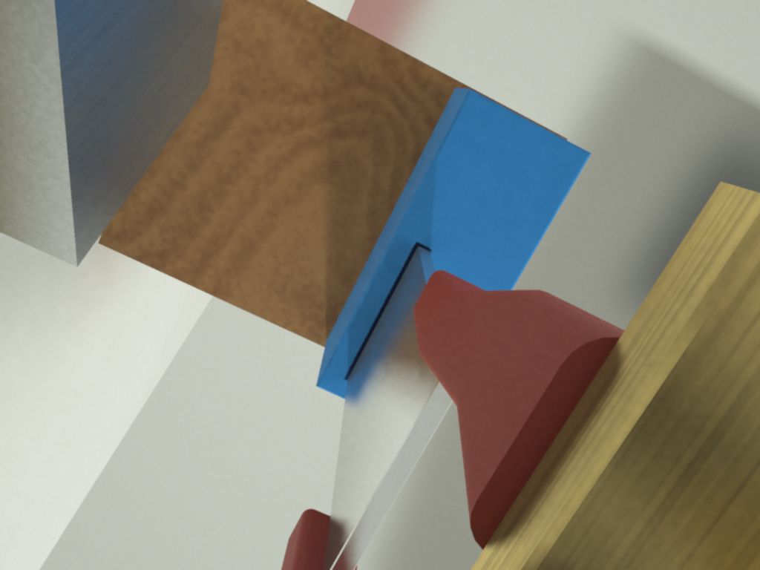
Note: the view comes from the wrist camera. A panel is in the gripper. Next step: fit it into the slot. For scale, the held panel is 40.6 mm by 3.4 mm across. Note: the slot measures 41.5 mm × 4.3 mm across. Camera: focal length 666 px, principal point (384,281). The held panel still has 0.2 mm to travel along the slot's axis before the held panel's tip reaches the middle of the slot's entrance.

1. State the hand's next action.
It's lined up and straight, so slide it straight in.
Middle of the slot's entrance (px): (386,316)
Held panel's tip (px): (387,317)
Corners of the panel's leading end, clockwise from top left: (418,245), (430,251), (359,384), (347,379)
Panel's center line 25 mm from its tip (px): (388,355)
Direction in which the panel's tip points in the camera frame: [0.00, -0.29, 0.96]
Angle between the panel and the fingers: 0 degrees
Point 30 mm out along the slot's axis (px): (386,363)
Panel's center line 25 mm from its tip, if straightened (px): (388,355)
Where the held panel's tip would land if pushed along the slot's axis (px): (387,317)
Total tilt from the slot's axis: 0 degrees
